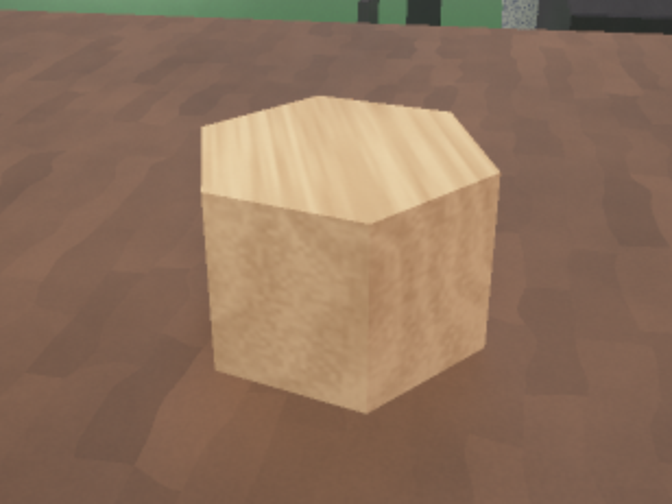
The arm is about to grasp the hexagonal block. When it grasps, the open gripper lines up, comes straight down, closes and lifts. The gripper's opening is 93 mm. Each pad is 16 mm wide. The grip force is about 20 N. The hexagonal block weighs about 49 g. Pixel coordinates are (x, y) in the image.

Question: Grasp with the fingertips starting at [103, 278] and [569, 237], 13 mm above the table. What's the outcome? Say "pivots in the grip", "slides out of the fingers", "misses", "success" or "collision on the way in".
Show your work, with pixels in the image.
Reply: Way in: clear.
The fingers overlap it by 23 mm from their tips.
Width at the pads: 50 mm
Once gripped, the pads press on it head-on.
Weight: about 49 g
Center of mass: [339, 234], 0 mm horizontally from the middle of where it's gripped
The pads can hold that.
Answer: success
